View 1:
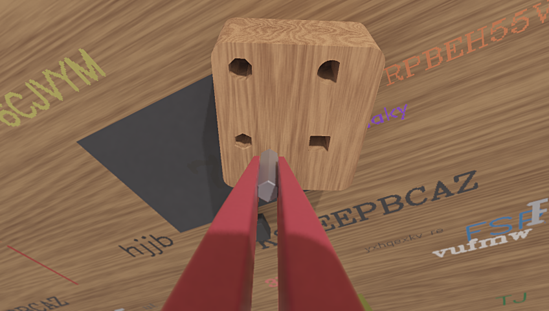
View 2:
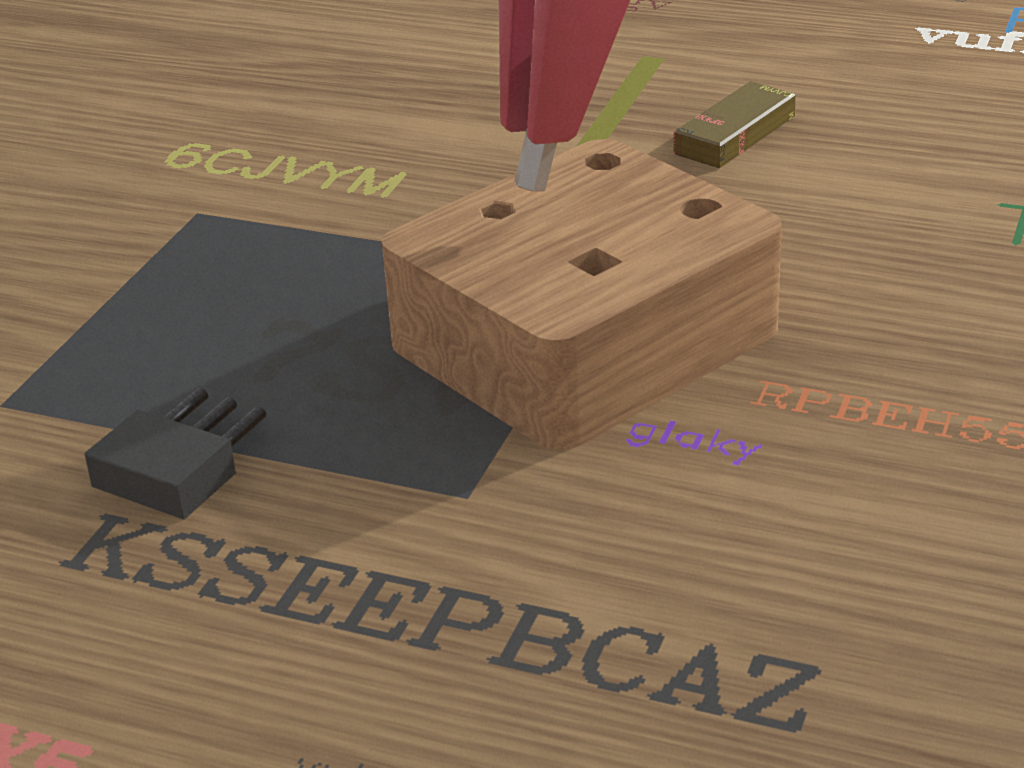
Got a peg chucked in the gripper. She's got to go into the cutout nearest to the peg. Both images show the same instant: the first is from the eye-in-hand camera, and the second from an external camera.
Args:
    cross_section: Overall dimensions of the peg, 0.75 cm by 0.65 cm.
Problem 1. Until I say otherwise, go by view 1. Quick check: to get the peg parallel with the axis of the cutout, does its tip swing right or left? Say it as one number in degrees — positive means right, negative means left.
-2
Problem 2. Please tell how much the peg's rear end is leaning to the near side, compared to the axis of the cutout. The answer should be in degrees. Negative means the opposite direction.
21
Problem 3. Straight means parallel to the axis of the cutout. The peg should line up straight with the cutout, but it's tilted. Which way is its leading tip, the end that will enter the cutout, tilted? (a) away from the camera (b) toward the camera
a
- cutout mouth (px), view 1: [243, 141]
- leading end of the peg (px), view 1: [269, 157]
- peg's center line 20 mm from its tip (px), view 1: [268, 176]
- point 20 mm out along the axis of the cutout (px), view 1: [238, 173]
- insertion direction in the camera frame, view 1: [0.01, -0.64, 0.77]
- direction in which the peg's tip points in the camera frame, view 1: [0.00, -0.32, 0.95]
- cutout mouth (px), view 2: [497, 209]
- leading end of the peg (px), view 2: [529, 187]
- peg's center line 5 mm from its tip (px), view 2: [534, 166]
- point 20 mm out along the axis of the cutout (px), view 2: [492, 131]
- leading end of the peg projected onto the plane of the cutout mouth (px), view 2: [531, 227]
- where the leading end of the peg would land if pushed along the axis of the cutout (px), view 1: [269, 141]
